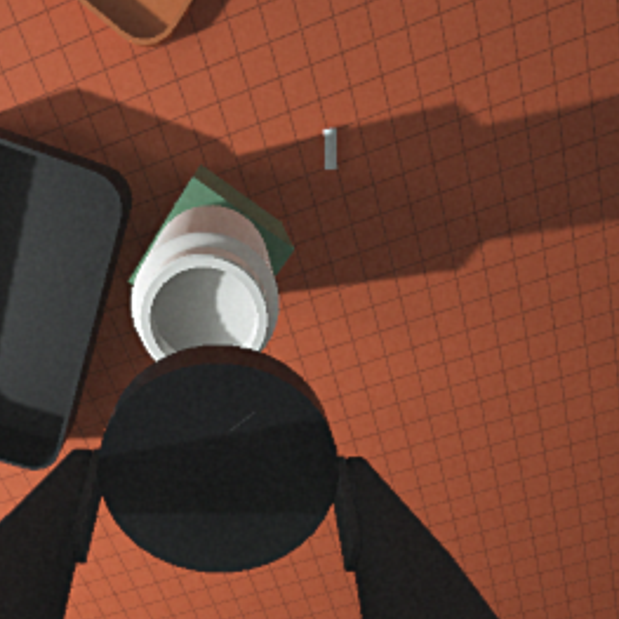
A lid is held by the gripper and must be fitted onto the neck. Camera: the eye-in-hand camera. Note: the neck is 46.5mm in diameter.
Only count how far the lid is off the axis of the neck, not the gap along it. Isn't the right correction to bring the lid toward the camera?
Yes

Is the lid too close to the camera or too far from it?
Too far

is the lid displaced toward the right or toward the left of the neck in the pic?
toward the right
